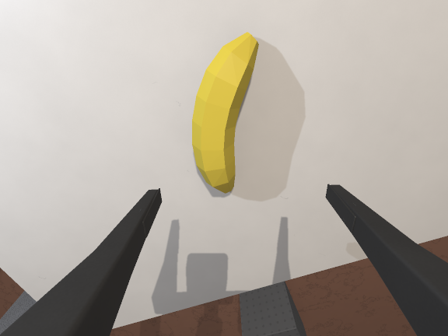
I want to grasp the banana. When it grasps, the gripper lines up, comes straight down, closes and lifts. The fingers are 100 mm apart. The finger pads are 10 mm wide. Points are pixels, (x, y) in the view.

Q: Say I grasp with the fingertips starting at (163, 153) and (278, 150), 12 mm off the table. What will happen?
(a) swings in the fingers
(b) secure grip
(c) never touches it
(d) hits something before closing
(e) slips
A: b
